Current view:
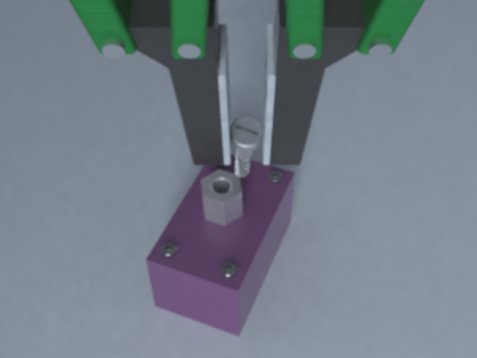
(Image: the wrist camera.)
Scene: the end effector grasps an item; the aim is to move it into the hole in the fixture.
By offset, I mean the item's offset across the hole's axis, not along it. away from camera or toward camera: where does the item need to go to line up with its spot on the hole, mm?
toward camera, 4.4 mm

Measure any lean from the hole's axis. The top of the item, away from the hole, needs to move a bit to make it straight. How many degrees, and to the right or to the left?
1.9° to the left

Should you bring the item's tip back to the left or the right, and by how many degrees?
The right, 1.9°

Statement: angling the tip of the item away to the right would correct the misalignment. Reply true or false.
true

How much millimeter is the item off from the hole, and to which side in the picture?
6.8 mm to the right

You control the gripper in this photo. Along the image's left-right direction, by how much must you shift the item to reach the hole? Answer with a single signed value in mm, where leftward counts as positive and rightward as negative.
+6.8 mm

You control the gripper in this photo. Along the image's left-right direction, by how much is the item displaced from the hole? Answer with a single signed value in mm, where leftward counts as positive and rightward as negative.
-6.8 mm

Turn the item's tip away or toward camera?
toward
